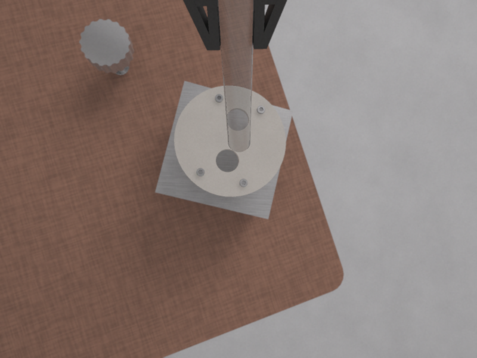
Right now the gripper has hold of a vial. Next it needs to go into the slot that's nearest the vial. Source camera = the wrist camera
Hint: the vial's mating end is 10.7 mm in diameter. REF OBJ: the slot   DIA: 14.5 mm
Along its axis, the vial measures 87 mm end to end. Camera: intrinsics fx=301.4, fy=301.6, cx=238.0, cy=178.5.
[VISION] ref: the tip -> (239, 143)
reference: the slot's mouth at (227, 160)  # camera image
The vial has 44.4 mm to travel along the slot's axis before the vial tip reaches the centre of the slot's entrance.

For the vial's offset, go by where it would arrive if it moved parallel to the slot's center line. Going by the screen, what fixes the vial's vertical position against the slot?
Bring it lower

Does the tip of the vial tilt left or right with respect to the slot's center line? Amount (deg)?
right, 7 degrees

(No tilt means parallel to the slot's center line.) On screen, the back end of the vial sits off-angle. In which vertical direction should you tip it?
Down

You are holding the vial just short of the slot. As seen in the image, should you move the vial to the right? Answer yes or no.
No

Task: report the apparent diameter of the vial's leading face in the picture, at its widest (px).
20 px

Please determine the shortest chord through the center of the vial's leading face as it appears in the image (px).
16 px

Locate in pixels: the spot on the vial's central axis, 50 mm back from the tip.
(237, 53)

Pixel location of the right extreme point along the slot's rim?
(239, 160)

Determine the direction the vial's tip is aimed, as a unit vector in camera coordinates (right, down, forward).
[0.02, 0.50, 0.86]

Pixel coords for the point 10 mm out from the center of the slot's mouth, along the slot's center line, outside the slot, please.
(228, 158)

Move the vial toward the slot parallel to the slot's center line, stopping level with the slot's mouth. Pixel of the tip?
(230, 156)

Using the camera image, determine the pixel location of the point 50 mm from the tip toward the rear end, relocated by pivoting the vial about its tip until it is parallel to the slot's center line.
(258, 115)

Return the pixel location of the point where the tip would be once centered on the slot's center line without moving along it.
(234, 149)
